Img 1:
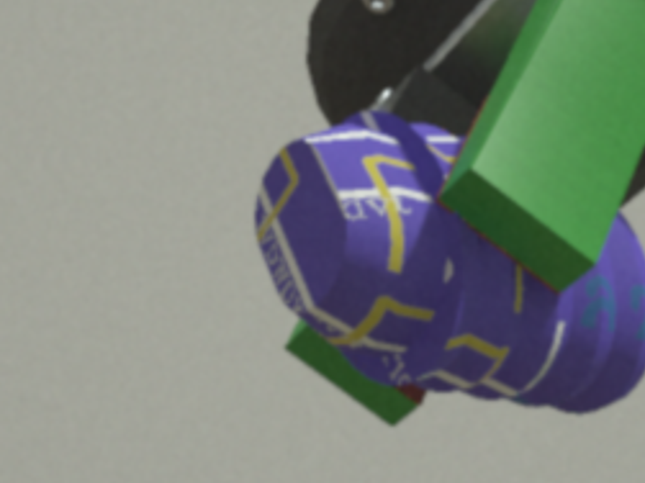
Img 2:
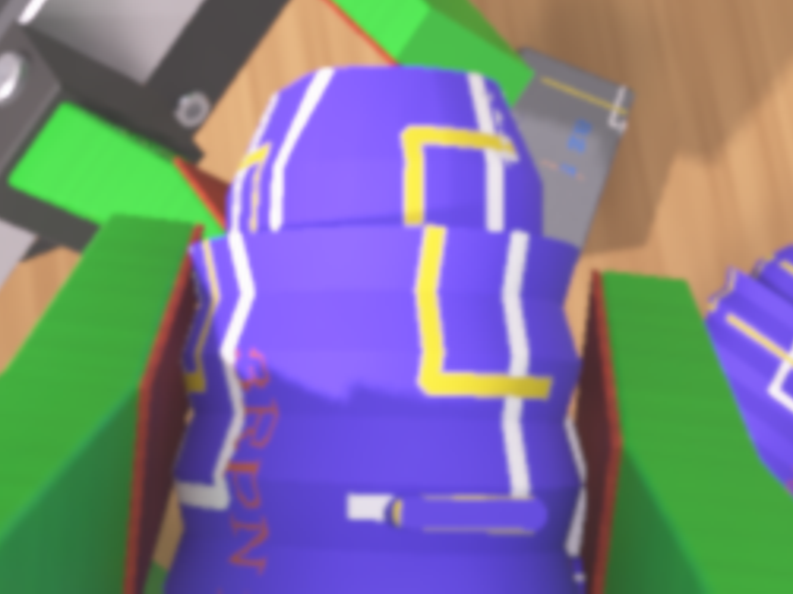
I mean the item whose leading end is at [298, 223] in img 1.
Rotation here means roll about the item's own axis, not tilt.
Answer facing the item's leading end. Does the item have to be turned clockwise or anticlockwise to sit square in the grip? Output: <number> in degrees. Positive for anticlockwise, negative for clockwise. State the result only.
-17
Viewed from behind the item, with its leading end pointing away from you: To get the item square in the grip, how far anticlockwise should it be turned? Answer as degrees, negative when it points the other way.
17
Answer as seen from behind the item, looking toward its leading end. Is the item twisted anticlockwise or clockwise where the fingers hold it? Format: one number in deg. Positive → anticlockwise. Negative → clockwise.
-17
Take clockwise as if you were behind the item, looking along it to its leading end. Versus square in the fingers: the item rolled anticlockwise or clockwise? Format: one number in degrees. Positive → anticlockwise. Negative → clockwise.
-17
